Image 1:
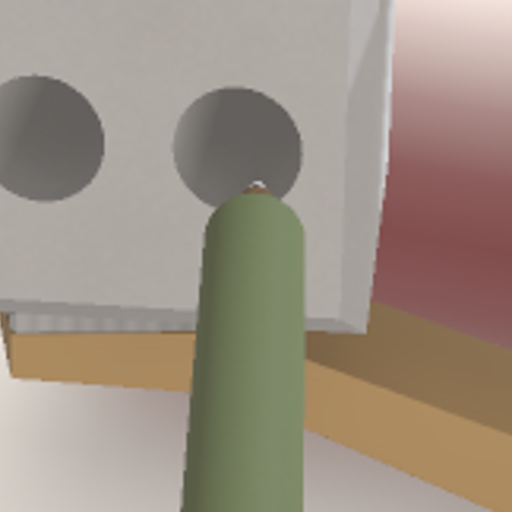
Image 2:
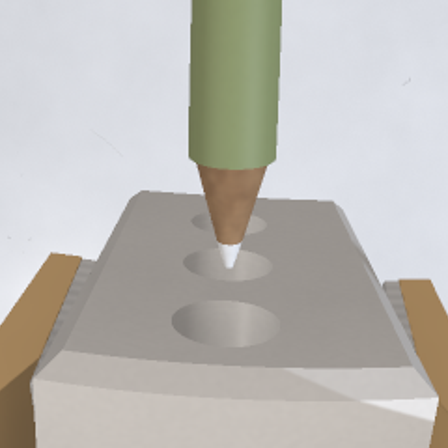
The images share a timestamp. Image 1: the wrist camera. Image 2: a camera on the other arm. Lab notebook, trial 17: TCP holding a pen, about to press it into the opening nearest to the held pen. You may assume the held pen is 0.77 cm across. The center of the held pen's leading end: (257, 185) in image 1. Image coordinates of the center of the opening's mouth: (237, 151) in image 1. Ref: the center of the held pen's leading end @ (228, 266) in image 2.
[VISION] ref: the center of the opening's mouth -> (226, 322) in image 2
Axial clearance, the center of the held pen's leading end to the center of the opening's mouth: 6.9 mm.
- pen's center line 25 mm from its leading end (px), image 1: (250, 324)
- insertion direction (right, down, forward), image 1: [0.03, -0.54, 0.84]
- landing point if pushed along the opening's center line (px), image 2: (224, 332)
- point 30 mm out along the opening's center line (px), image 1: (198, 300)
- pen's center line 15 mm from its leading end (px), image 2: (233, 108)
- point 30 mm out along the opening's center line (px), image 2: (244, 13)
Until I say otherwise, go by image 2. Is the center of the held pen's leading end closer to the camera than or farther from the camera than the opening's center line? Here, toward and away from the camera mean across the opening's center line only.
closer
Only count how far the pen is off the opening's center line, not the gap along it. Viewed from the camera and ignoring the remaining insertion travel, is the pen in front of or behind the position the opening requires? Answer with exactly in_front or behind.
in_front
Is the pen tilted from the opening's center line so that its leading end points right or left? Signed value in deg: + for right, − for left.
+2
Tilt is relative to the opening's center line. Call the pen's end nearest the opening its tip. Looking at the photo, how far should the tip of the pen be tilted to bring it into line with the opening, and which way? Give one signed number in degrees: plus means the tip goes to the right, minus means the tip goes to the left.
-2°
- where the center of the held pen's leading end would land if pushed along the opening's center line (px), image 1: (264, 154)
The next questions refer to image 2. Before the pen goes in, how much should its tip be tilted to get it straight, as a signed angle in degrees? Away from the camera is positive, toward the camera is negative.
-4°
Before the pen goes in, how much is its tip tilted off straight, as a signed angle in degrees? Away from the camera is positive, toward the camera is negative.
+4°
